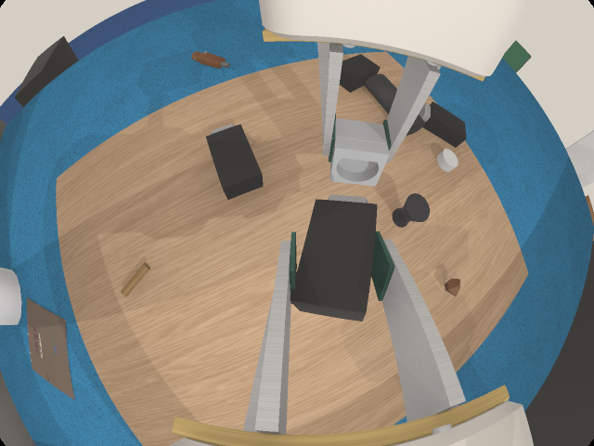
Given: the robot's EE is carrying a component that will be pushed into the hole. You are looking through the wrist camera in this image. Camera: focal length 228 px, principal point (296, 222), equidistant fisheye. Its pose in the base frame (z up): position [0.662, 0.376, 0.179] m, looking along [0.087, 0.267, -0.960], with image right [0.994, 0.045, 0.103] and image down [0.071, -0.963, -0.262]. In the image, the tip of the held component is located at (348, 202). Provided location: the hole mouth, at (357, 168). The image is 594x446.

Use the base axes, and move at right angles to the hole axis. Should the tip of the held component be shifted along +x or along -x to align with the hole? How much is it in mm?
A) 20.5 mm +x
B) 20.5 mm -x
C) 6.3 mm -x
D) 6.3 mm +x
D

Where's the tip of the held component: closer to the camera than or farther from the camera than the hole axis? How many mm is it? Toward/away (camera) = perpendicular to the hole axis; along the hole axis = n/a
closer, 1.7 mm

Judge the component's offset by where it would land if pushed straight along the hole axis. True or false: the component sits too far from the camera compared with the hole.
False

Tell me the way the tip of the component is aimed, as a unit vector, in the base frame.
[0.22, 0.95, -0.24]

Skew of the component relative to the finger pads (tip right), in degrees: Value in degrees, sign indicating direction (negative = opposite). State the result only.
14

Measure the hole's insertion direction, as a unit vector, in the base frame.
[0.09, 0.98, -0.17]

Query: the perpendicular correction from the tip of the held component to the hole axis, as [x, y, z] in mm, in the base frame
[6.3, -0.5, 0.5]

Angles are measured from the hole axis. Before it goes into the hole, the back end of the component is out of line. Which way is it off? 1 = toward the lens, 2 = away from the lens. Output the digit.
1

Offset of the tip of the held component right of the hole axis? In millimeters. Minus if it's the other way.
-6.1

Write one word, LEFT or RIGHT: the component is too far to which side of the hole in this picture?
LEFT

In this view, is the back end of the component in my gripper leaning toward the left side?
Yes

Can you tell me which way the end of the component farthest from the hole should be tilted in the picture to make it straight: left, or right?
Right

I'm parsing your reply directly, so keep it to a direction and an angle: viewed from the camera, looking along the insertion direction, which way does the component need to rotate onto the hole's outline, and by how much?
clockwise 12°

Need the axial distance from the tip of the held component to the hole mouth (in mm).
26.7 mm

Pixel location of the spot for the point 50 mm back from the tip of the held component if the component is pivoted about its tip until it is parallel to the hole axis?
(345, 291)

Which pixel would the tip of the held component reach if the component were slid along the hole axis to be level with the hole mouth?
(348, 167)
